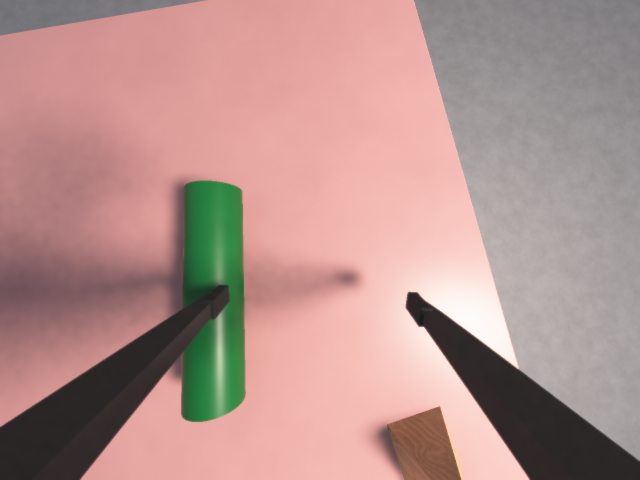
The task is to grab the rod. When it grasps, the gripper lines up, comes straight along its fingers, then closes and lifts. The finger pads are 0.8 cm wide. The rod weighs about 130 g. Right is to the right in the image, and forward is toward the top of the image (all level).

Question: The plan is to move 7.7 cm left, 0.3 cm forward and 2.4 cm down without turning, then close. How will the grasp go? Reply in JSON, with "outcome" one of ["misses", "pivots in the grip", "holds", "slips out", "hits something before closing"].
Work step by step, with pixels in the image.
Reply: Open fingertips: (134, 284) and (282, 289)
Their height above the table: 1.2 cm
Way in: clear.
The fingers overlap it by 2.8 cm from their tips.
Width at the pads: 3.7 cm
Once gripped, the pads press on it head-on.
Weight: about 130 g
Center of mass: (215, 290)
The pads can hold that.
Answer: {"outcome": "holds"}
